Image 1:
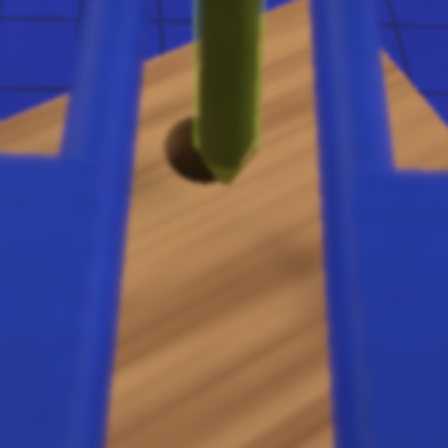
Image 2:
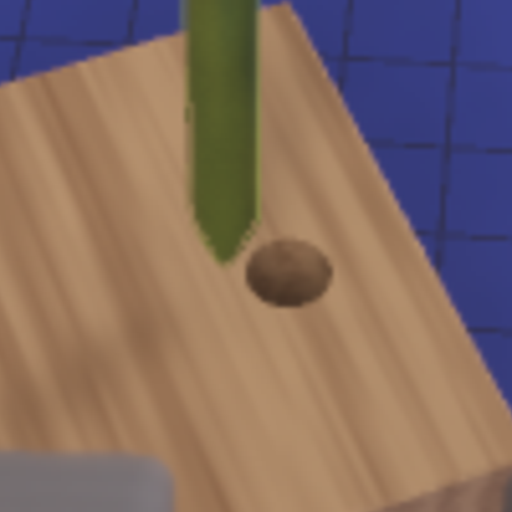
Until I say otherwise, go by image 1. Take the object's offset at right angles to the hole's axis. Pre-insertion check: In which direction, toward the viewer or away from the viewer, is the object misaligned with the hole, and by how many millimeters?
Toward the viewer, 6 mm
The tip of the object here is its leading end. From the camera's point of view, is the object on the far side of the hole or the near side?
The near side
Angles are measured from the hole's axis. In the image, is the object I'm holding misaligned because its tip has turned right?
Yes
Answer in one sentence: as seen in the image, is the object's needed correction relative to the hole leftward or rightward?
Its needed correction is leftward.
